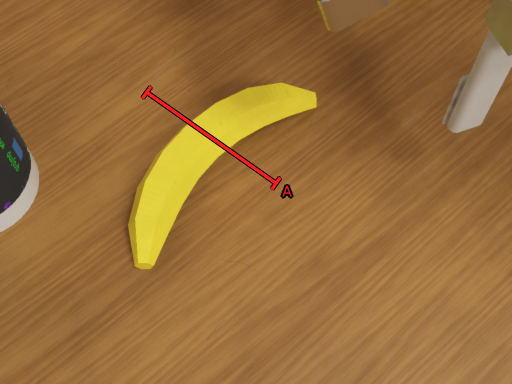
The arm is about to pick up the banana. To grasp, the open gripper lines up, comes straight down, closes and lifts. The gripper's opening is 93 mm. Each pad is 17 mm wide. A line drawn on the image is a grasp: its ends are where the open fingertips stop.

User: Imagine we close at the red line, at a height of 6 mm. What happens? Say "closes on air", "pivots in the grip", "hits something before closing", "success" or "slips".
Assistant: success
